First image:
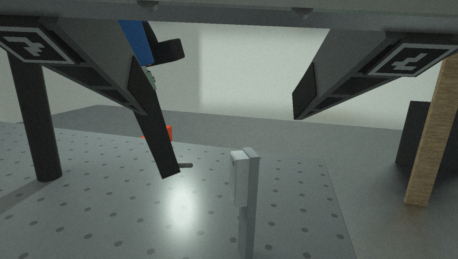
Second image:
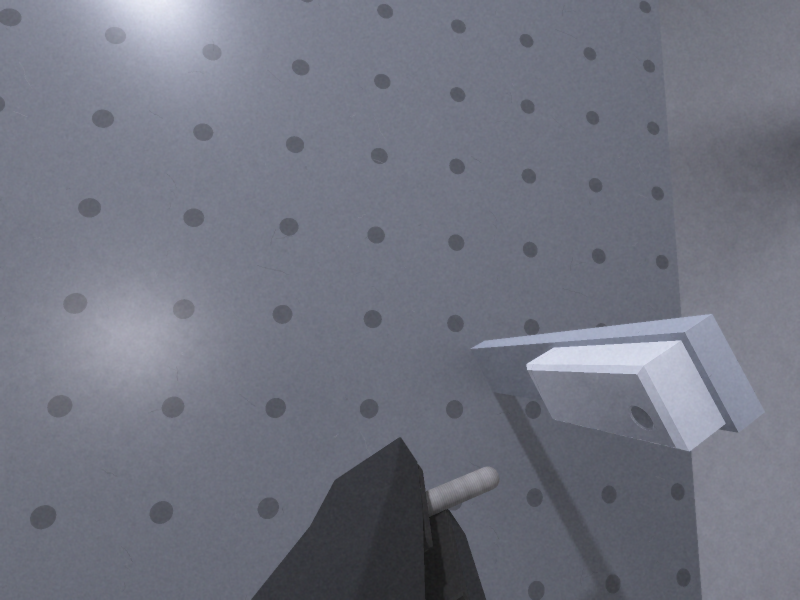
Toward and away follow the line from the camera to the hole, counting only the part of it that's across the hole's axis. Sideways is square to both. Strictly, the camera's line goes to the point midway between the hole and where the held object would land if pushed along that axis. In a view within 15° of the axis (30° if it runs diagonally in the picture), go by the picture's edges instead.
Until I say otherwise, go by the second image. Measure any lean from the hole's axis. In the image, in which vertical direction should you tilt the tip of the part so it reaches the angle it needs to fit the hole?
Up
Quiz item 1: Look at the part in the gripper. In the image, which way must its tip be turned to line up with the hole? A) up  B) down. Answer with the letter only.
A
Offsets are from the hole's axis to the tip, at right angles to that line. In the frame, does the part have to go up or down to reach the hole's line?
It has to go down in the frame.
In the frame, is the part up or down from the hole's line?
It's up from the line in the frame.
